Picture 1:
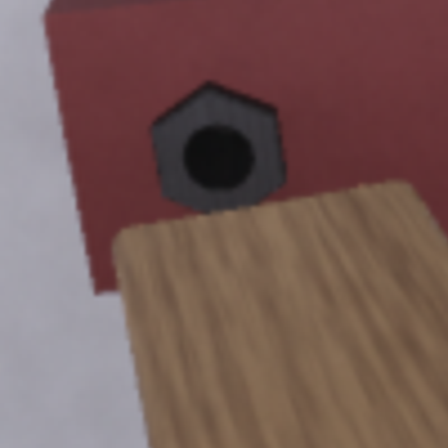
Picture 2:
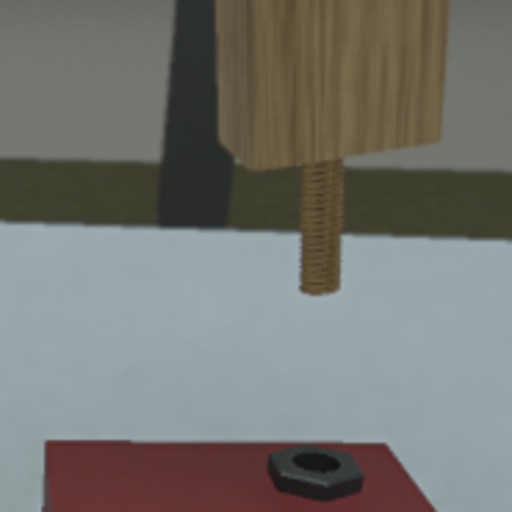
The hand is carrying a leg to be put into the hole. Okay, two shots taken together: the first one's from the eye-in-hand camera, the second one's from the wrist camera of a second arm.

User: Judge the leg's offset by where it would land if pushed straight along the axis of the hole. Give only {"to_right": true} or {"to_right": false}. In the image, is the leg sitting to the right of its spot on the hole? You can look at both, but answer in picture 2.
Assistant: {"to_right": false}

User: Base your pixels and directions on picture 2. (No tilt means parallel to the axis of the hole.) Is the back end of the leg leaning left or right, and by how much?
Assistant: Left, 8°

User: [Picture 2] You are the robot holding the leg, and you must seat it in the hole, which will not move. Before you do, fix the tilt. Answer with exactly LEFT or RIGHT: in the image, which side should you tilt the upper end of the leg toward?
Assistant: RIGHT

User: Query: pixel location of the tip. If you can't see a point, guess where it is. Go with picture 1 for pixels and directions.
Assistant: [252, 252]

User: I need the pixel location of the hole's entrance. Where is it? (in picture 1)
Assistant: [218, 157]

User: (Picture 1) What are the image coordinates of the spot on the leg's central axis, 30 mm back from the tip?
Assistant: [306, 390]

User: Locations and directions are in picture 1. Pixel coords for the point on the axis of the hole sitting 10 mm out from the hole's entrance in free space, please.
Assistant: [214, 189]

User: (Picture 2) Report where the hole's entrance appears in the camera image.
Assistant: [316, 462]

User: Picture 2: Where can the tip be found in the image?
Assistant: [319, 289]

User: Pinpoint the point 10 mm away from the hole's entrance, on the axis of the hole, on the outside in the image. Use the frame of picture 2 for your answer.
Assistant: [327, 403]

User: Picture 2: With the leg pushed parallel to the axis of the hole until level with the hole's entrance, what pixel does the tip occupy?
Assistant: [290, 461]

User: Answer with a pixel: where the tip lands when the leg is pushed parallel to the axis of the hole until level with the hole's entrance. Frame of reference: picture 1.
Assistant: [257, 156]
